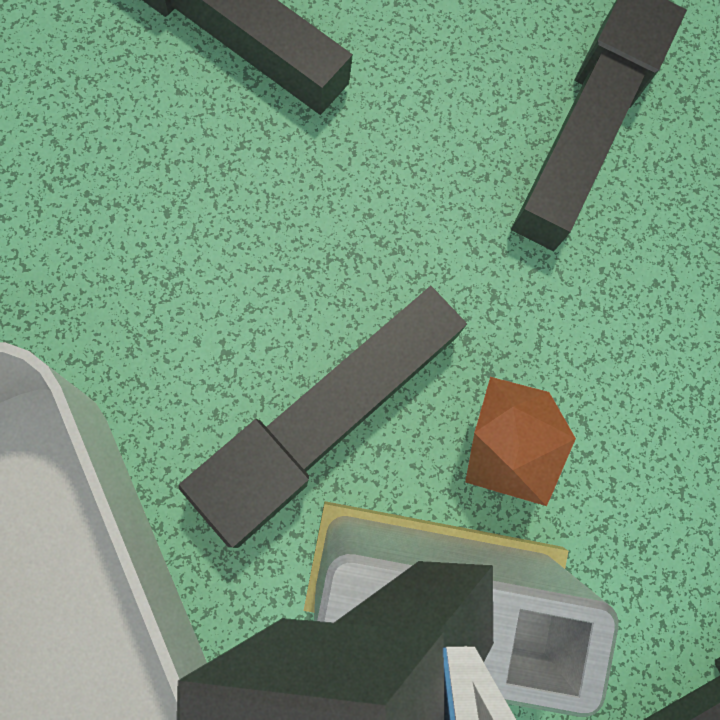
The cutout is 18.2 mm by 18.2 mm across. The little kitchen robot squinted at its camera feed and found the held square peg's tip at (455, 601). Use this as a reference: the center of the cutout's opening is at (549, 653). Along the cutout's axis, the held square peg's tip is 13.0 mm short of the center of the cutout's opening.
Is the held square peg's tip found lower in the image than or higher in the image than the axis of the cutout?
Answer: Higher
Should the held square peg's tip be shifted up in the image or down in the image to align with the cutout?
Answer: Down
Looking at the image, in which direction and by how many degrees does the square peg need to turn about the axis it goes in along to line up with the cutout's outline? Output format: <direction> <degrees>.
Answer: clockwise 12
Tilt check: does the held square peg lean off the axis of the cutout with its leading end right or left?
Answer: Right
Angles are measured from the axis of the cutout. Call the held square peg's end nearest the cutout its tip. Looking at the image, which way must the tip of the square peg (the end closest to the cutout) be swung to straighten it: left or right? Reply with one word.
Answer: left
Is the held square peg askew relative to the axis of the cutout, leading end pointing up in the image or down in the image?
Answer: Down
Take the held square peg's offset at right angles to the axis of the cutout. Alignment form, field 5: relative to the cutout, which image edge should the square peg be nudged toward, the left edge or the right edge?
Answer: Right edge
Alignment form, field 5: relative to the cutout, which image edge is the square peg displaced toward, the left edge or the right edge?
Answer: Left edge
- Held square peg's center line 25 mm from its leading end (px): (431, 629)
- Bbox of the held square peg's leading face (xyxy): [418, 560, 493, 643]
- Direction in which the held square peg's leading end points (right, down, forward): [0.31, 0.08, 0.95]
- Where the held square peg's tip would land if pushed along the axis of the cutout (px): (446, 585)
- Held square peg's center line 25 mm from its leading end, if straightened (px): (476, 639)
